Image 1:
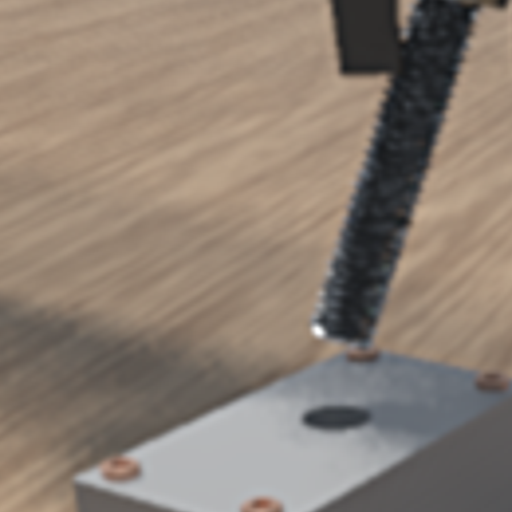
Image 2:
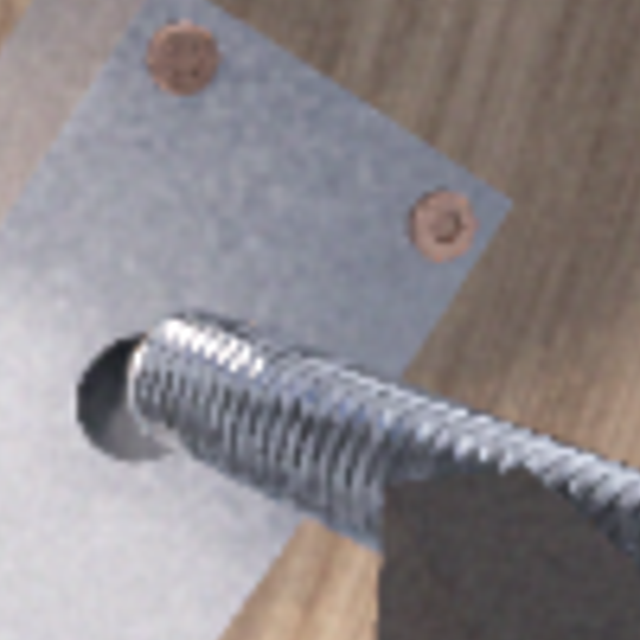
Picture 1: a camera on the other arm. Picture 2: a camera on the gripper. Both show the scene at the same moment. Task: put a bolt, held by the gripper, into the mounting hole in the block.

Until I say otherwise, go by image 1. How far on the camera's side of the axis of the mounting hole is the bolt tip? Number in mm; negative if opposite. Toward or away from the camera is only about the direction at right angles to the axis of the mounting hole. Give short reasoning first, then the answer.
Image 1: tip at (340, 335), mounting hole at (336, 417)
Image 2: tip at (185, 375), mounting hole at (143, 398)
Let g be the gap along the axis, d the offset away from image 1's camera, and s the offset to the right in image 1
s ≈ 1.4 mm
In image 1 it looks 14.2 mm out along the axis: 0.93 g + 0.37 d = 14.2
In image 2 it looks 0.2 mm out along the axis: 0.38 g - 0.83 d + 0.41 s = 0.2
Solving: g = 12.8 mm, d = 6.3 mm
So: -6.3
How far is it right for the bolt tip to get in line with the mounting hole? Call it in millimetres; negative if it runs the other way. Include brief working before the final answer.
Tip at (340, 335), mounting hole at (336, 417)
Gap along the axis ≈ 12.8 mm
Pushed straight in, it lands at (343, 404)
Its miss has a component of 7.8 px right
Scale that way ≈ 5.64 px/mm
Offset = 7.8 / 5.64 = 1.4 mm
So: -1.4
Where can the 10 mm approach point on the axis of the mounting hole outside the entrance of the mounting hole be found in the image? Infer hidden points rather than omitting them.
(334, 363)
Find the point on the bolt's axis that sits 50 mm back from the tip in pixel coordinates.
(431, 53)
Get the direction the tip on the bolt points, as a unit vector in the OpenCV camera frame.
[-0.32, 0.85, 0.42]
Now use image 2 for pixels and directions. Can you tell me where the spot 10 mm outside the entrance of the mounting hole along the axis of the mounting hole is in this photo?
(166, 436)
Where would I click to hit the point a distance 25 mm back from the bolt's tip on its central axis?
(369, 456)
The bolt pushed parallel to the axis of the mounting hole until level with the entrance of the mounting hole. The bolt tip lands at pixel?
(154, 331)
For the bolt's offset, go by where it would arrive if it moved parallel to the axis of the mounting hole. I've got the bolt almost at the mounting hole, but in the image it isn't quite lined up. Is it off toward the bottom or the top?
top
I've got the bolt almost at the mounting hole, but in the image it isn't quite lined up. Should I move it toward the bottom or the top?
bottom
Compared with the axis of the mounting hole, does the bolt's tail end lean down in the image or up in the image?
up
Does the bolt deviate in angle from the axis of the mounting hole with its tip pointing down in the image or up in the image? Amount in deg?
down, 2 degrees
